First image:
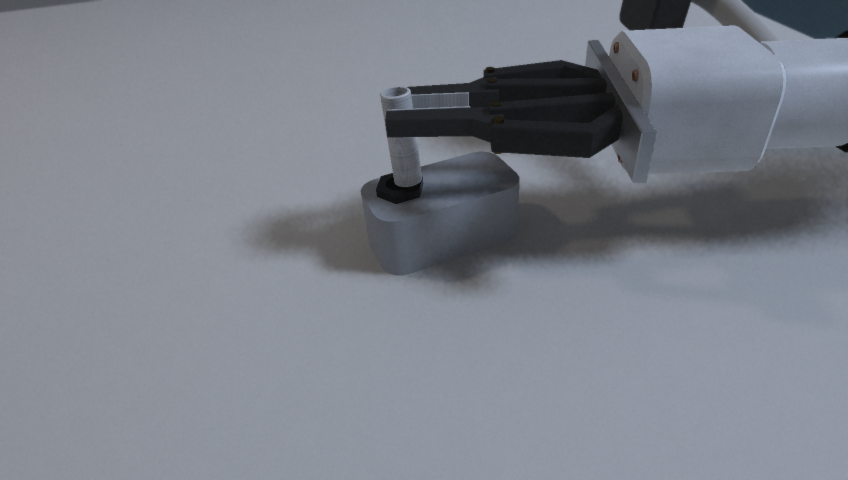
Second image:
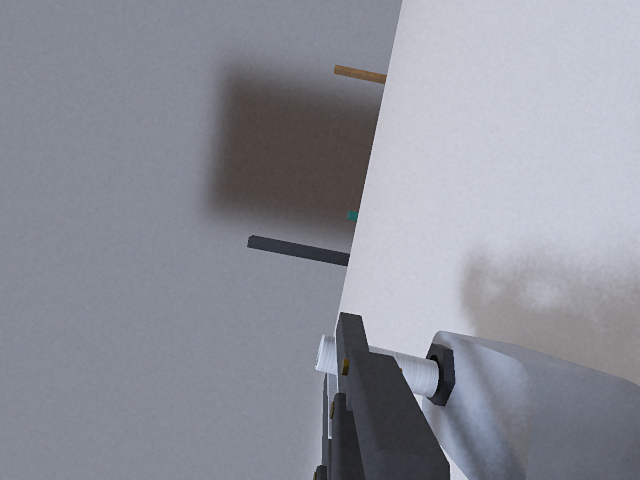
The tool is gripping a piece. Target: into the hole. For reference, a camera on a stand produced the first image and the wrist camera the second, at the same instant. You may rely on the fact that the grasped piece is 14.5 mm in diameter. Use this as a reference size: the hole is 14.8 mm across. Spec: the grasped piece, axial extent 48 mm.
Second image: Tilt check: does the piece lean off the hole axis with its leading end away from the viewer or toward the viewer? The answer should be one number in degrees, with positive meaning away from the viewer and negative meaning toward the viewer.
-0.8

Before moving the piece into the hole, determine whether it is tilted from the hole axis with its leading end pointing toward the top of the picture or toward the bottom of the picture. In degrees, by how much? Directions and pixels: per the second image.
Down, 3.0°

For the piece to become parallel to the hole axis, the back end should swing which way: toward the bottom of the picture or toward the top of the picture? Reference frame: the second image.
Down

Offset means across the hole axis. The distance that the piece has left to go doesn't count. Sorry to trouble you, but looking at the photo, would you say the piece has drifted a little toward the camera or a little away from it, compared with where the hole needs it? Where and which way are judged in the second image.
toward

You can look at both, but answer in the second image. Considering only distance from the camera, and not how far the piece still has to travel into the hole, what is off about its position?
It is too close to the camera
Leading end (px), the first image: [408, 179]
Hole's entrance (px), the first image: [399, 182]
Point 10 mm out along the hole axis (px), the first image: [397, 166]
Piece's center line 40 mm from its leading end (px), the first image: [397, 107]
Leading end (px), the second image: [431, 378]
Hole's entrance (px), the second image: [432, 372]
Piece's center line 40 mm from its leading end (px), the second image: [337, 356]
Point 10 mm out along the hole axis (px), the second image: [409, 368]
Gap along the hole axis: 1.7 mm
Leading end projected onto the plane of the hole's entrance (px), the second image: [435, 379]
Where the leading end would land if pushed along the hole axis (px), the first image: [408, 182]

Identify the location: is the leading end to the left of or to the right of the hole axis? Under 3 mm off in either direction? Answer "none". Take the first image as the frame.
Right

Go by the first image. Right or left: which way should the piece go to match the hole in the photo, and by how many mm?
Left, 4.6 mm
